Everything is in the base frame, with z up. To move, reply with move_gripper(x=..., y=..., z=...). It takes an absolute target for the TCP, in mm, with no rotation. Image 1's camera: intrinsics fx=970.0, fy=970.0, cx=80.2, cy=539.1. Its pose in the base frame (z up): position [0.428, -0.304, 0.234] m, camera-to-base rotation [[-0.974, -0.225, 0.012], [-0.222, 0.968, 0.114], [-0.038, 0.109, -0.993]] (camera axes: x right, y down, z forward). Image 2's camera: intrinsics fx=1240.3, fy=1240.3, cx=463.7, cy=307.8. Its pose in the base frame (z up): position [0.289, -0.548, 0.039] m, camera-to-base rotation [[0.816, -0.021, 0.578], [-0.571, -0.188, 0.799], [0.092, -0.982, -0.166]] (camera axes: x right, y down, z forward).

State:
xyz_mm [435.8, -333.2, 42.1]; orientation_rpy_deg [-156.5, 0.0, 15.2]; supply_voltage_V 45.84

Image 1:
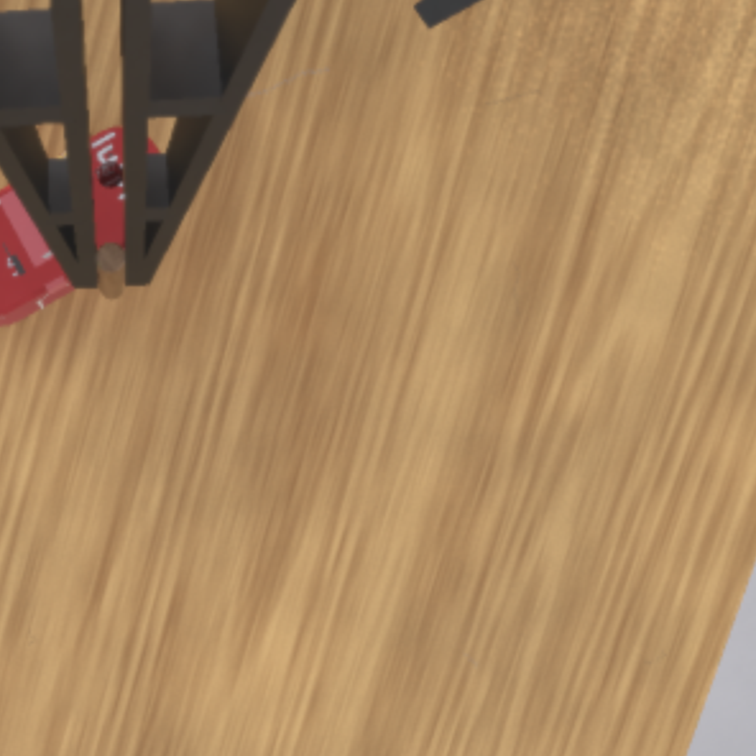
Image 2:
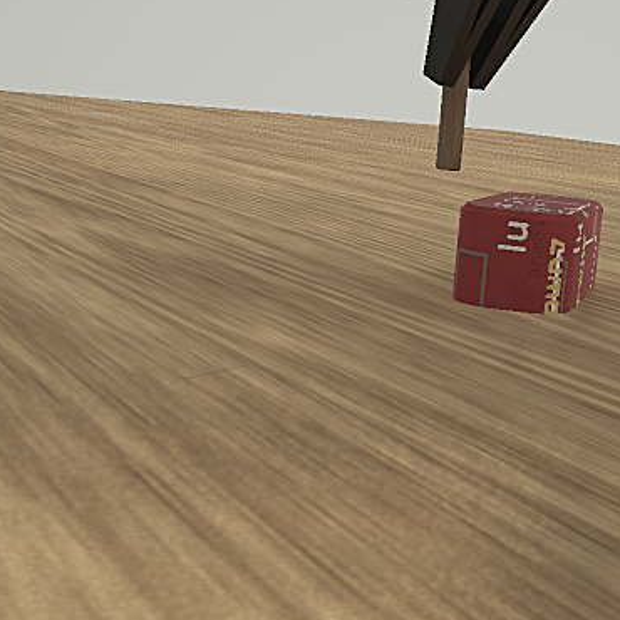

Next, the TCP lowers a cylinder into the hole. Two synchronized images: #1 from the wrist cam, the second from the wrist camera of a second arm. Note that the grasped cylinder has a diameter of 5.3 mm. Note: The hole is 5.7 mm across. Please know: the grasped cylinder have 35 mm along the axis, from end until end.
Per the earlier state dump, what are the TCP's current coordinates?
[435.8, -333.2, 42.1]
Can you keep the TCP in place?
move_gripper(x=435.8, y=-333.2, z=42.1)
